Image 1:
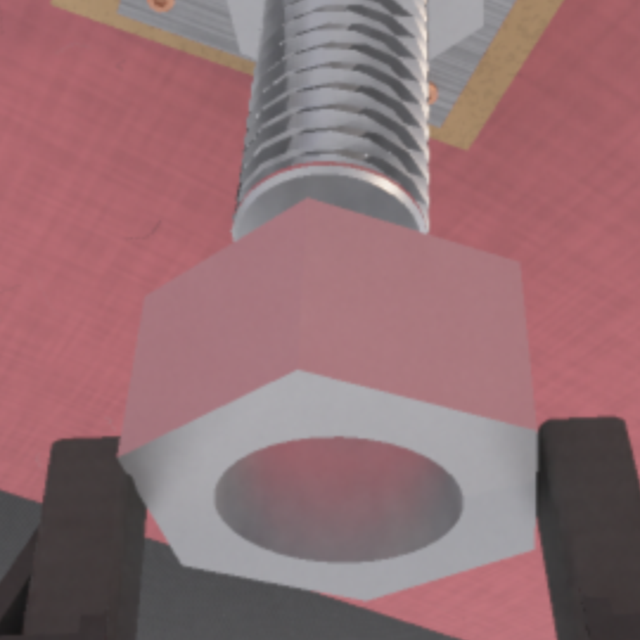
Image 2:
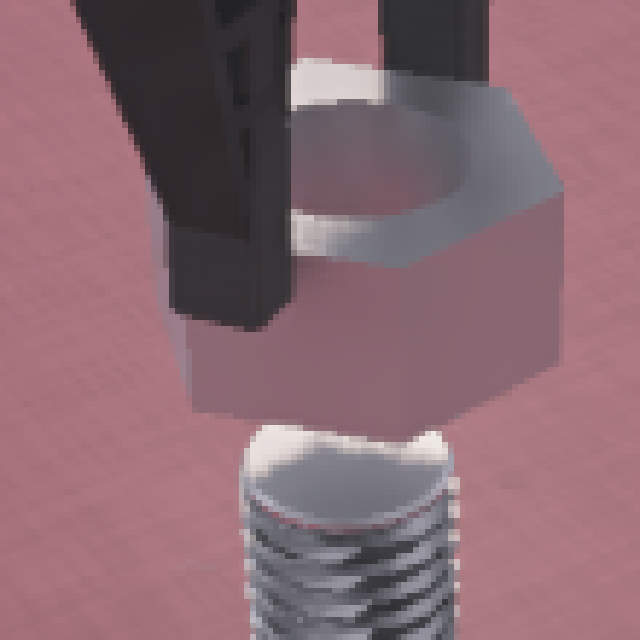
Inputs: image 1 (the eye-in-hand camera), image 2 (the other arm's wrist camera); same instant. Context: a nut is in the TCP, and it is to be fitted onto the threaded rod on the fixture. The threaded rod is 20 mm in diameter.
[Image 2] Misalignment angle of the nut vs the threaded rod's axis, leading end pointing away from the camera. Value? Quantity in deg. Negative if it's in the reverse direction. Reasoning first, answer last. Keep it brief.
Leading end at [355, 332]
10 mm back along its center line: [353, 231]
If it were straight, that would be at [351, 233]
The difference has a component of 1.4 px away from the camera
At about 6.18 px/mm, that's 1.4 / 6.18 = 0.2 mm
Its rear end leans asin(0.2 / 10) = 1° that way, so its leading end points towards the camera
So: -1
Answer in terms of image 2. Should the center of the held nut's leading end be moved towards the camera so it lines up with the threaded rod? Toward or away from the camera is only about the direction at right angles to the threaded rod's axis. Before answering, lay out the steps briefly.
Image 2: leading end at [355, 332], threaded rod at [347, 457]
Image 1: leading end at [342, 346], threaded rod at [329, 245]
Let g be the gap along the axis, d the offset away from image 2's camera, and s the offset to the right in image 2
s ≈ 1.2 mm
In image 2 it looks 10.9 mm out along the axis: 0.81 g + 0.58 d = 10.9
In image 1 it looks 9.0 mm out along the axis: 0.71 g - 0.36 d + 0.6 s = 9.0
Solving: g = 12.4 mm, d = 1.5 mm
So: Yes
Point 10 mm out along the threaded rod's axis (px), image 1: [323, 323]
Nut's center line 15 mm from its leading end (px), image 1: [338, 485]
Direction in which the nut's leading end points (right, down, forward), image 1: [0.04, -0.84, 0.55]
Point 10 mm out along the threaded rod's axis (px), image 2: [343, 364]
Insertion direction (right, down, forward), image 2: [-0.02, 0.74, 0.67]
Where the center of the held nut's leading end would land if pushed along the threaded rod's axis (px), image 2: [360, 447]
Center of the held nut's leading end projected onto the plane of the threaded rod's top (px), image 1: [348, 249]
